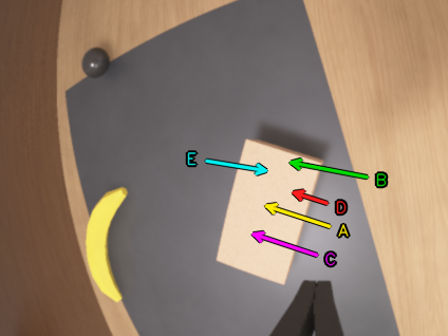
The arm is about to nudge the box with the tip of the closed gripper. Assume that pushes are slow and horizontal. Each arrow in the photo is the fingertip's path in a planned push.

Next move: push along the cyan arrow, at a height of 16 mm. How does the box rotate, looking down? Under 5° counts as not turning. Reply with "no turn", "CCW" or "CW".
CW
